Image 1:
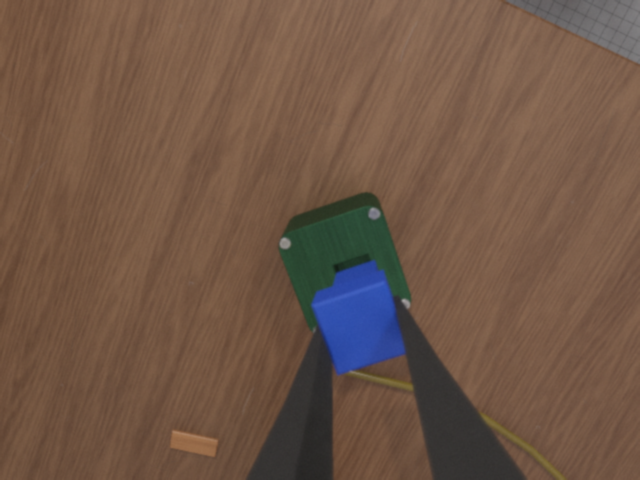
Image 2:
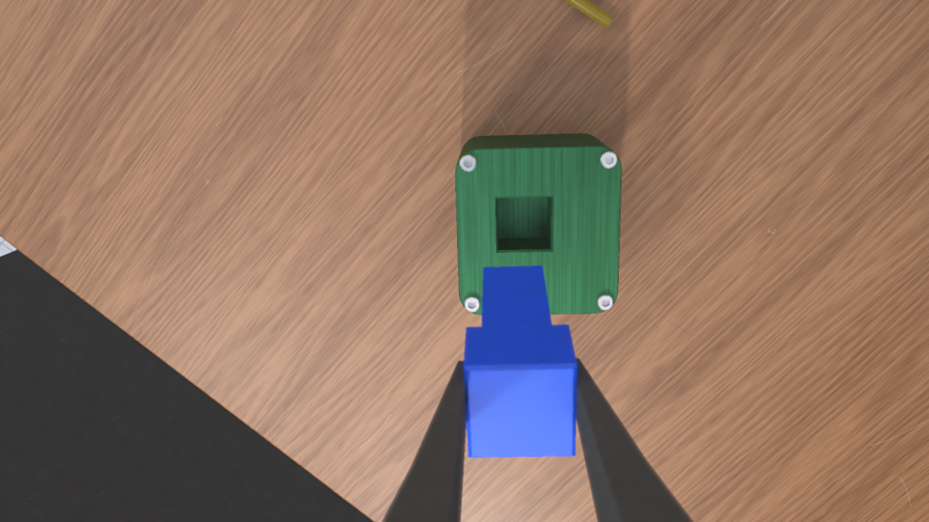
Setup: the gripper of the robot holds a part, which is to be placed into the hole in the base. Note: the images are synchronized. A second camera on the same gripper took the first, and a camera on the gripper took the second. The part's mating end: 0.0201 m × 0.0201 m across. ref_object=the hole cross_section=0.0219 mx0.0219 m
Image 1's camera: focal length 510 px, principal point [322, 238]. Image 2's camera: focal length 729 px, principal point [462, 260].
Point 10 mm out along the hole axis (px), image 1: [356, 282]
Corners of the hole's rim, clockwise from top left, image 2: [497, 198], [551, 197], [551, 249], [498, 250]

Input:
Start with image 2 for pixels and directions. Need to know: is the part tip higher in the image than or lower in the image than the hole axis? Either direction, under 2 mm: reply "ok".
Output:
Lower
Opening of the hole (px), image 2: [524, 224]
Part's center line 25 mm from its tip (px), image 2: [515, 326]
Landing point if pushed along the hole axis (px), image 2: [509, 253]
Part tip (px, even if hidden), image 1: [362, 284]
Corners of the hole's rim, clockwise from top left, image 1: [333, 266], [367, 254], [379, 287], [344, 298]
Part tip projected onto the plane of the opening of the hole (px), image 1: [359, 255]
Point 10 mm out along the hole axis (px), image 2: [525, 230]
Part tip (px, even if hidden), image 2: [513, 292]

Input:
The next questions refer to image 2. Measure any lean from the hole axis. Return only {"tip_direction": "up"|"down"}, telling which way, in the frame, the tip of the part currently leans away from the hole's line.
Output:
{"tip_direction": "up"}

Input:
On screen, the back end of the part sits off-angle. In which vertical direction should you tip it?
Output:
Up
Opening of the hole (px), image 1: [356, 276]

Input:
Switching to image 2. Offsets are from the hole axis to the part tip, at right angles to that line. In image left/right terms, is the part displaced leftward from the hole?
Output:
Yes

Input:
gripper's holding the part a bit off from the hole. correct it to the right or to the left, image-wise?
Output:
to the right
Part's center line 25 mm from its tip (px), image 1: [361, 297]

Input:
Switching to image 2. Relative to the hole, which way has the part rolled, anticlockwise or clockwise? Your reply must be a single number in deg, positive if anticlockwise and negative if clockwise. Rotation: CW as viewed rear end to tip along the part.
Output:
1
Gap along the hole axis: 51.7 mm

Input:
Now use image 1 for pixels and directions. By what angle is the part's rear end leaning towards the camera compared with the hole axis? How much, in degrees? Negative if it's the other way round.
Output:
7
